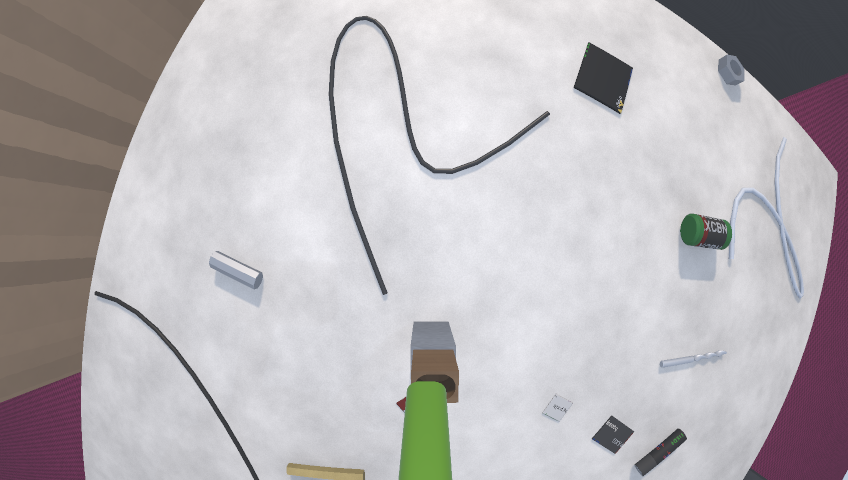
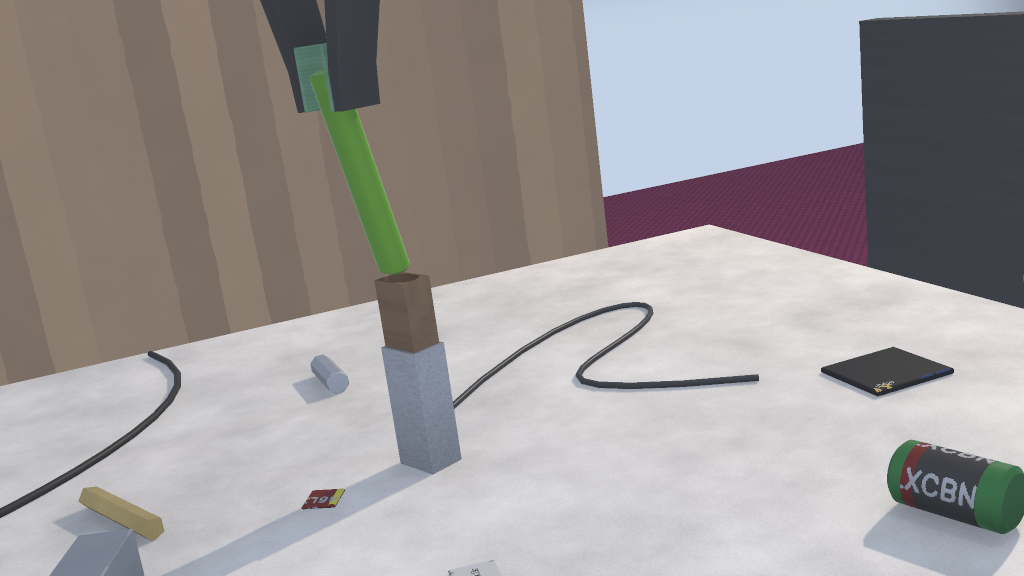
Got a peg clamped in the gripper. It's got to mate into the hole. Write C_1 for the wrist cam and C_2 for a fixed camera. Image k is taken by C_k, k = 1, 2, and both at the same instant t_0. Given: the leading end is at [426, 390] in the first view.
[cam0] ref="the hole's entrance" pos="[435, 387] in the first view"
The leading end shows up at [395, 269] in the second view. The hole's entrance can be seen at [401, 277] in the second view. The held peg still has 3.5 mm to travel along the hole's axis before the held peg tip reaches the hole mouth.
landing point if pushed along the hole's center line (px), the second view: [396, 277]
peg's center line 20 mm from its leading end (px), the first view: [426, 421]
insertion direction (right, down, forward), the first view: [0.00, 0.00, 1.00]
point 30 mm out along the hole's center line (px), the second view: [390, 211]
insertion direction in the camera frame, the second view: [0.13, 0.96, 0.27]
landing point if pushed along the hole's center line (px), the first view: [426, 387]
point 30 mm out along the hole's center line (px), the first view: [437, 420]
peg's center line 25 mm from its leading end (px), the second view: [376, 218]
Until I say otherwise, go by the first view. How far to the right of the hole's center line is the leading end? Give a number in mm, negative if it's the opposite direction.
-4
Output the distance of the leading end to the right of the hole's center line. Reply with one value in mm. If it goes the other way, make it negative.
-4
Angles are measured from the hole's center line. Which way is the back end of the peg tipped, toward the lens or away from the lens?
Away from the lens
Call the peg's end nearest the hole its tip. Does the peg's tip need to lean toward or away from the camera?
It needs to lean away from the camera.
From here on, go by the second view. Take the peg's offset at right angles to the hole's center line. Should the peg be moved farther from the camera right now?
No
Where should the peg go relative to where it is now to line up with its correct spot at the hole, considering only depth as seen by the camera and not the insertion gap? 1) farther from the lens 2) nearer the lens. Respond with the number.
2
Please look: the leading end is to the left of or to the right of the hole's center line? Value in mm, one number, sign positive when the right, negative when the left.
-2
